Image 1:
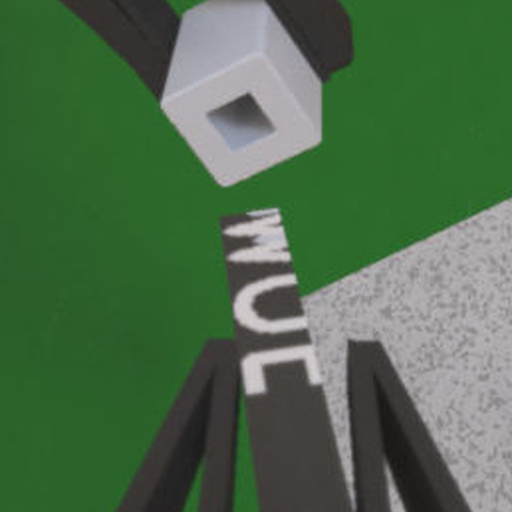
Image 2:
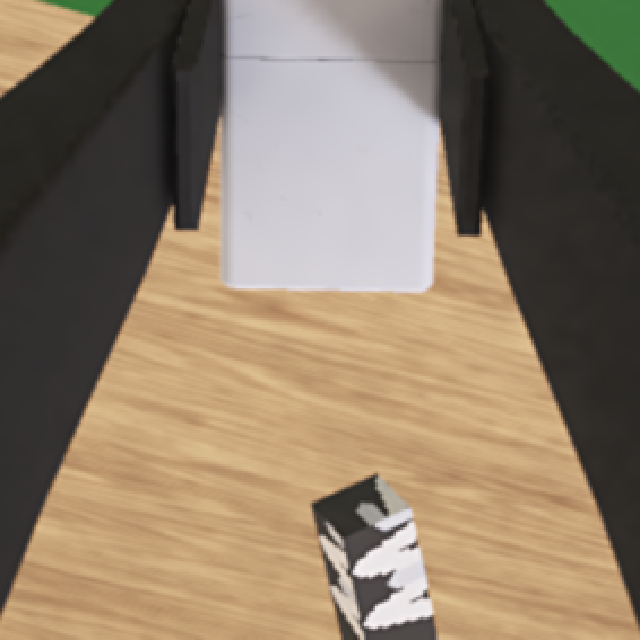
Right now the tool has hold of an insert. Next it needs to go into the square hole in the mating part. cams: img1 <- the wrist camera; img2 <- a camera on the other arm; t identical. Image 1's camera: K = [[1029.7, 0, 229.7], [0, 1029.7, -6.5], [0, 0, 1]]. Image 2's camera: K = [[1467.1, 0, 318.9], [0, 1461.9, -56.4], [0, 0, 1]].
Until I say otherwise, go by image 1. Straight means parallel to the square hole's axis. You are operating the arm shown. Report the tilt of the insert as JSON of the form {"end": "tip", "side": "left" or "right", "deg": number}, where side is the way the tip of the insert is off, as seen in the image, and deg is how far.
{"end": "tip", "side": "left", "deg": 8}

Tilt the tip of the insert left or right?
Right

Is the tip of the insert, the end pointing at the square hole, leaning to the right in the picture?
No

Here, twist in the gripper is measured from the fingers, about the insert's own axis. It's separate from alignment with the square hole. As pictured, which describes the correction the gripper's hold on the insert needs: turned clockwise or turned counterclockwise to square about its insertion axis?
It needs to be turned clockwise.

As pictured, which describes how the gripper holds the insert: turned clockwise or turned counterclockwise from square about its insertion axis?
It's held turned counterclockwise from square.

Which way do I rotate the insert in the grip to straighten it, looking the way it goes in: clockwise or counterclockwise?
clockwise

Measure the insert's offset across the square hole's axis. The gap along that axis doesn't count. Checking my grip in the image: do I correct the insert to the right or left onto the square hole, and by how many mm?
Left, 3.0 mm

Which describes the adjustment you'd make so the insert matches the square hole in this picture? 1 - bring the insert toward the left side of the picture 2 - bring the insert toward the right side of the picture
1

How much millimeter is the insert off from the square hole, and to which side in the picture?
3.0 mm to the right

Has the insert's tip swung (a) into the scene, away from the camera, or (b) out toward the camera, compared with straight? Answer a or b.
a

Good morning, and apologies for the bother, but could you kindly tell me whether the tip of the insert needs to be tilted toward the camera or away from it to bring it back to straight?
Toward

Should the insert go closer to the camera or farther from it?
Farther

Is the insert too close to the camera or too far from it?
Too close

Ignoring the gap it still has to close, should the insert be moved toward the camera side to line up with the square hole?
No

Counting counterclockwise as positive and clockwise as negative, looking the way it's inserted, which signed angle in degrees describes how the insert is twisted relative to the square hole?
-25°

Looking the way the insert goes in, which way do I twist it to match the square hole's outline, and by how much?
Counterclockwise, 25°
